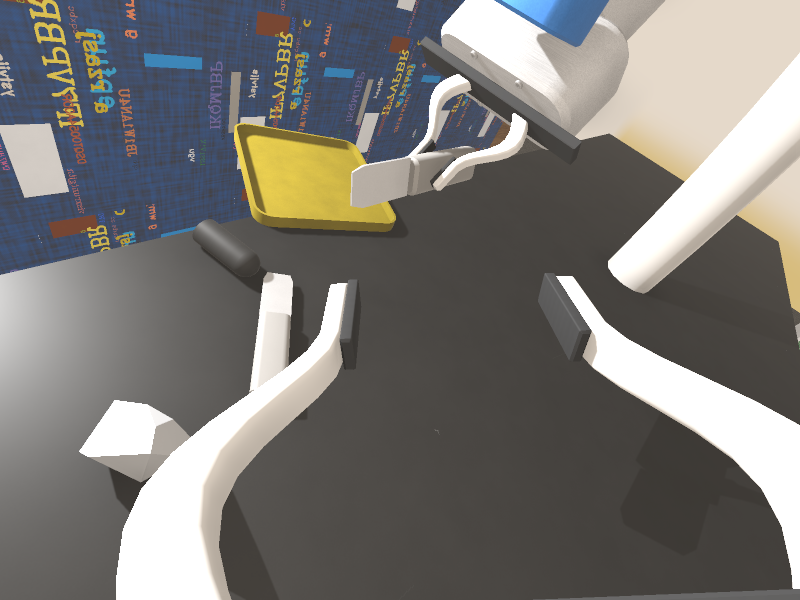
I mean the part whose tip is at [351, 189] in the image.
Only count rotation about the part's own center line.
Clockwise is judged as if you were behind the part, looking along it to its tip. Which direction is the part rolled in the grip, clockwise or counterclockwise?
Clockwise

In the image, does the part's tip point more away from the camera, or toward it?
Toward

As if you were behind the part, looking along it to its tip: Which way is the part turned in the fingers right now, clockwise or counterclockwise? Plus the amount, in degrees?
Clockwise, 18.6°

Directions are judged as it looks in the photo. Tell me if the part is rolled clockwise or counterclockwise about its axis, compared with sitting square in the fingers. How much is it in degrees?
Counterclockwise, 18.6°

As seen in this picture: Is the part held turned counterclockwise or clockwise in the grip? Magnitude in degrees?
Counterclockwise, 18.6°
